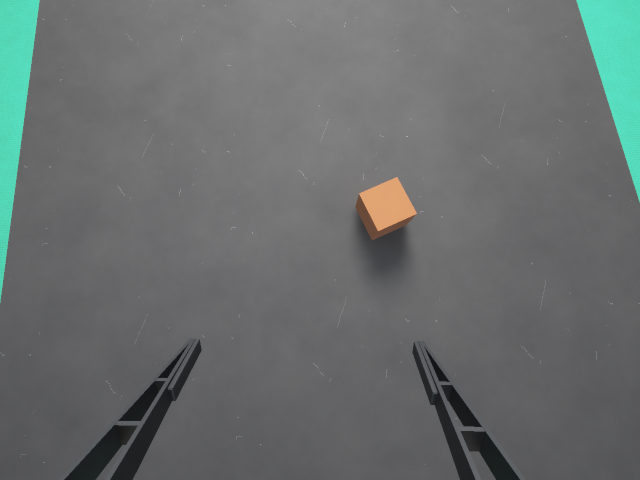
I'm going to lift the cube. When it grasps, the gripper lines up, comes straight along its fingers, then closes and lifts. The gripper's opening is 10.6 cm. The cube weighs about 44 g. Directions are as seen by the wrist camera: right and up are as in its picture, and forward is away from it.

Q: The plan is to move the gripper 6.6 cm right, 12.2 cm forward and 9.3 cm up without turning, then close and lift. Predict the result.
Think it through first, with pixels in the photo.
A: Open fingertips: [327, 194] and [448, 194]
Their height above the table: 2.9 cm
Way in: clear.
The fingers overlap it by 1.2 cm from their tips.
Width at the pads: 4.2 cm
Once gripped, the pads press on it about 15° from head-on.
Weight: about 44 g
Center of mass: [384, 210]
The pads can hold that.
Answer: It's held firmly, and lifts cleanly.
